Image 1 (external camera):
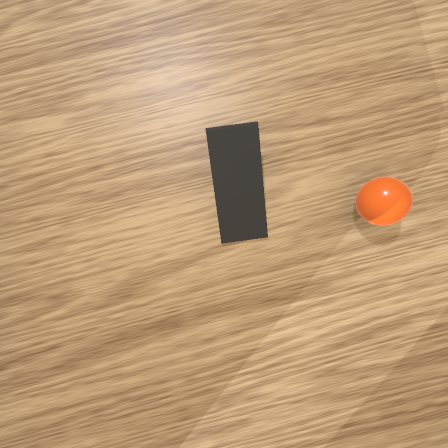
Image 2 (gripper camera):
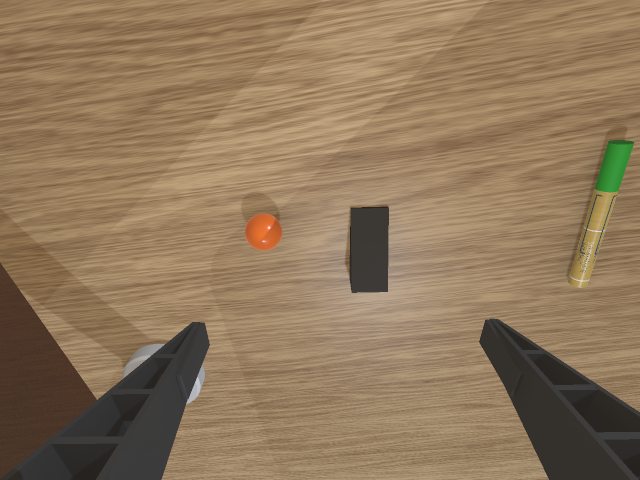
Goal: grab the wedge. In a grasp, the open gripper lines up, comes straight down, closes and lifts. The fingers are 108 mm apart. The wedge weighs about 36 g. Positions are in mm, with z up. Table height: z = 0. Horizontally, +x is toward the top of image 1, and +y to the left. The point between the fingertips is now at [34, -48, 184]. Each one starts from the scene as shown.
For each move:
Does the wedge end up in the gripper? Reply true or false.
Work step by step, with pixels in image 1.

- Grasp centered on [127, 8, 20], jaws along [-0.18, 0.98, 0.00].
Open fingertips: [141, 145] and [297, 116]
Their height above the table: 20 mm
Way in: clear.
The fingers overlap it by 7 mm from their tips.
Width at the pads: 34 mm
Once gripped, the pads press on it head-on.
Weight: about 36 g
Center of mass: [236, 173], 27 mm horizontally from the middle of where it's gripped
The pads can hold that.
Answer: true

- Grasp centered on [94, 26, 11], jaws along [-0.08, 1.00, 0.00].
Open fingertips: [118, 186] and [270, 175]
Their height above the table: 11 mm
Way in: clear.
The fingers overlap it by 8 mm from their tips.
Width at the pads: 34 mm
Once gripped, the pads press on it head-on.
Weight: about 36 g
Center of mass: [236, 173], 4 mm horizontally from the middle of where it's gripped
The pads can hold that.
Answer: true
